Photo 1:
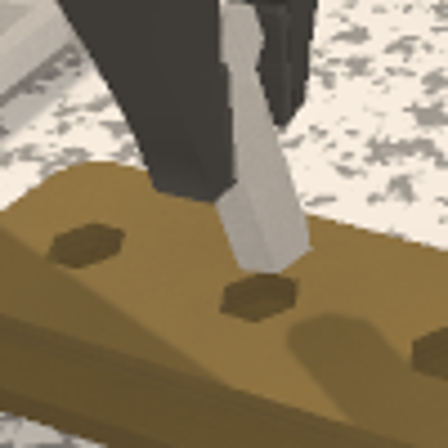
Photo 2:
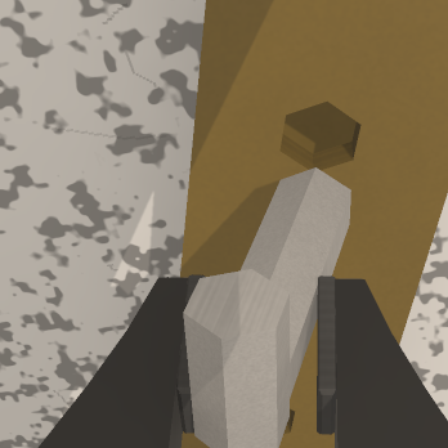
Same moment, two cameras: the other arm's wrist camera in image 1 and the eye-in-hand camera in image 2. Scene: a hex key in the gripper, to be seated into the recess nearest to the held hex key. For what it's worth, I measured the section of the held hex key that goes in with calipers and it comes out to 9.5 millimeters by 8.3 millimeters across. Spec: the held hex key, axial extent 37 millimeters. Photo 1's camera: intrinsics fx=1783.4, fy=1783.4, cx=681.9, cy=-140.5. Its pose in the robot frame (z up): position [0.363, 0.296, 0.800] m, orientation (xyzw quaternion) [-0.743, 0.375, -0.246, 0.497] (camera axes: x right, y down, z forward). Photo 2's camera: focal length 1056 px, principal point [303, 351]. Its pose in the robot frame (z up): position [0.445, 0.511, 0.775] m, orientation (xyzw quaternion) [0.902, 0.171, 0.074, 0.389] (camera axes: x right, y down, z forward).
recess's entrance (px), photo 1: [259, 296]
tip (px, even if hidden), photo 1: [275, 248]
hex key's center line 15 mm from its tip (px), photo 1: [242, 156]
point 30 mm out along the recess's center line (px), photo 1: [233, 76]
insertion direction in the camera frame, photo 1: [0.01, 0.92, 0.38]
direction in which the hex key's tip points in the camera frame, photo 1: [0.12, 0.81, 0.57]
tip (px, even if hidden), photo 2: [316, 199]
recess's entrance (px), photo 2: [320, 138]
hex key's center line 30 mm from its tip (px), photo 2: [246, 377]
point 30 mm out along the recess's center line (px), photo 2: [323, 315]
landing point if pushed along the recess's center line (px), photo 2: [315, 159]
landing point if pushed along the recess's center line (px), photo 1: [281, 302]
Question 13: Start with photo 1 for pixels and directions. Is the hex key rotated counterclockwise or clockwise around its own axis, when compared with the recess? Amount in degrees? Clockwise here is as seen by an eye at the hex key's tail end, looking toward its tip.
counterclockwise, 9°
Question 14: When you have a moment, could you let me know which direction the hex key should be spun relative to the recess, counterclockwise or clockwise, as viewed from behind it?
Clockwise
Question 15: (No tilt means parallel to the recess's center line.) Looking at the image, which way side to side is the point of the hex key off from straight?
Right
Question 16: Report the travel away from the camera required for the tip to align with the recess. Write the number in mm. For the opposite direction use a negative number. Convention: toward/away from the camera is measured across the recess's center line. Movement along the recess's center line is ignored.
2
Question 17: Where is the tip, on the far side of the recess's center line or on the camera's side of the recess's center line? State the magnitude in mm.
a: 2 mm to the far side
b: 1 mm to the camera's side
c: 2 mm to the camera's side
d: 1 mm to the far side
c
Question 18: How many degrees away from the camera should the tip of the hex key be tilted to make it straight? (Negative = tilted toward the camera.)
-10°
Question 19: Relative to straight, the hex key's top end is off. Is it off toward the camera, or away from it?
toward
